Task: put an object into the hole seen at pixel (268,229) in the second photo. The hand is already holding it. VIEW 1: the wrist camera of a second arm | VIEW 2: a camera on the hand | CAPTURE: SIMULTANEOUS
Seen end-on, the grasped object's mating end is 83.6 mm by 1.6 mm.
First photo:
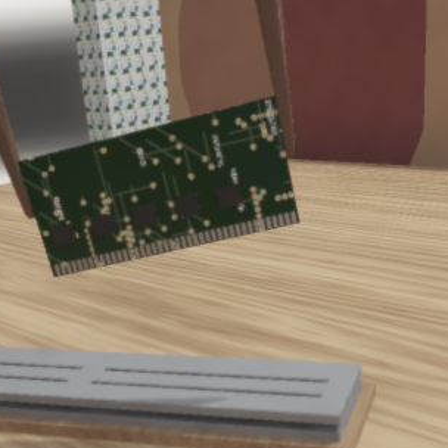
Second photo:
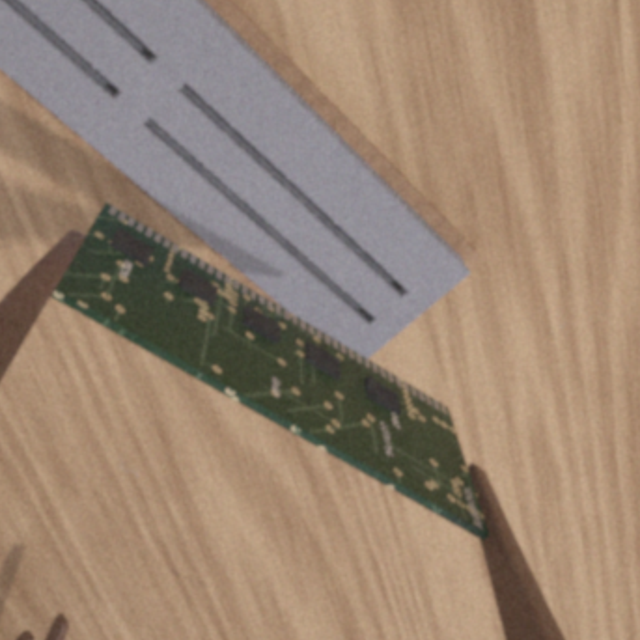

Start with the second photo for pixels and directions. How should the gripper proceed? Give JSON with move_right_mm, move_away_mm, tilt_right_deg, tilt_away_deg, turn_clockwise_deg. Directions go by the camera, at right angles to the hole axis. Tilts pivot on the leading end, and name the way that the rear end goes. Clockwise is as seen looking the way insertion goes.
{"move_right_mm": 0.4, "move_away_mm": 6.2, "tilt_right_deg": 5, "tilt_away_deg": 7, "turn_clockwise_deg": 13}
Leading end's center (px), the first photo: [173, 250]
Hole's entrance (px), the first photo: [198, 388]
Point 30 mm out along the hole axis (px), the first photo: [190, 304]
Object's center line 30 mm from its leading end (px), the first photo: [149, 158]
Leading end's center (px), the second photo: [283, 312]
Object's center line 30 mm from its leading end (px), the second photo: [283, 393]
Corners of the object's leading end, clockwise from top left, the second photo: [115, 206], [440, 402], [436, 407], [110, 213]
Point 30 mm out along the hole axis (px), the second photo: [281, 291]
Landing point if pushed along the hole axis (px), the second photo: [262, 208]
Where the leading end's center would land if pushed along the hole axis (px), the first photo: [187, 383]
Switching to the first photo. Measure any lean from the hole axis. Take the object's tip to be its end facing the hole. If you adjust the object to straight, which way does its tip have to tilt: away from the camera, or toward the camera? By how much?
Away from the camera, 3 degrees
